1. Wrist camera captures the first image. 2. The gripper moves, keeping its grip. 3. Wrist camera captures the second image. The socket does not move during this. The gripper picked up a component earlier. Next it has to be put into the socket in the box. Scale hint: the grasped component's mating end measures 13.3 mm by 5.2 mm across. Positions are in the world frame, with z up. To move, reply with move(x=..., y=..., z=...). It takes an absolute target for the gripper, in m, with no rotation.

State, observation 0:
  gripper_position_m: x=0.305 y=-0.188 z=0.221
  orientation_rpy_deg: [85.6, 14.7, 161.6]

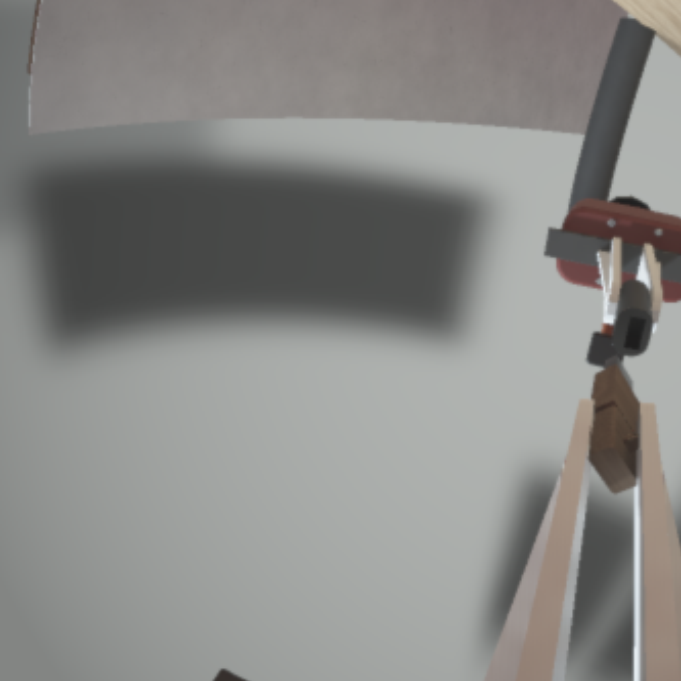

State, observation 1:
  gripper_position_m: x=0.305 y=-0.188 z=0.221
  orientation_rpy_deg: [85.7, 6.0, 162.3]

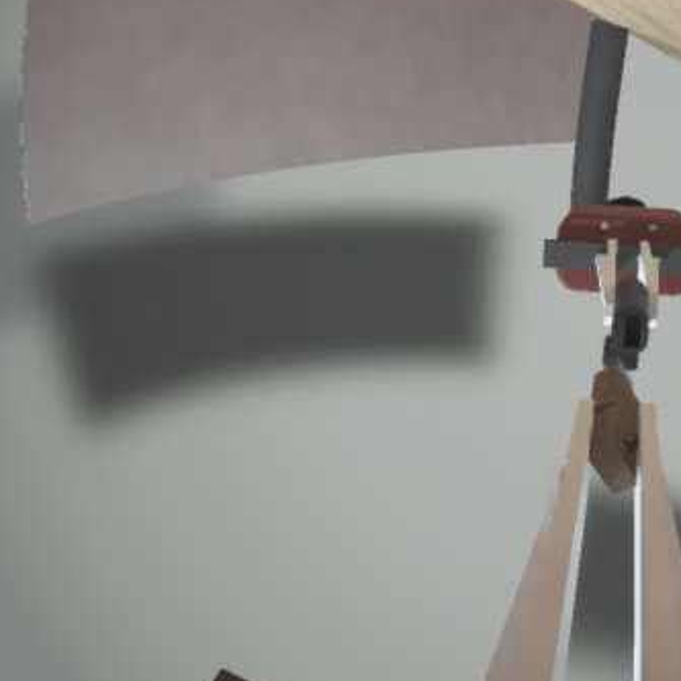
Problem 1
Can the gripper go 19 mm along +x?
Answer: move(x=0.324, y=-0.188, z=0.221)
